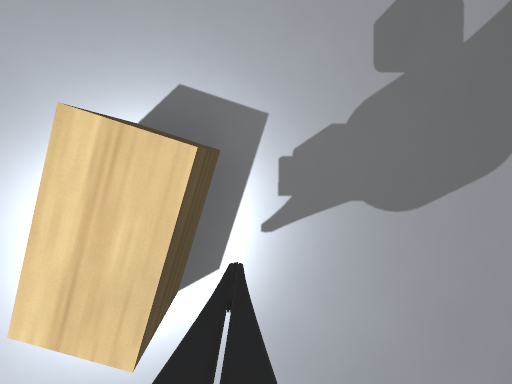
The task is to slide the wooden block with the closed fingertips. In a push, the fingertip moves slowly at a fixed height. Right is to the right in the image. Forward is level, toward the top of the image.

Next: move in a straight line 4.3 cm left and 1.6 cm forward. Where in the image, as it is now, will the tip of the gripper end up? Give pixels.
[155, 237]

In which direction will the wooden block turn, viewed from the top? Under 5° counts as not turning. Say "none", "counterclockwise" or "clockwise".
none
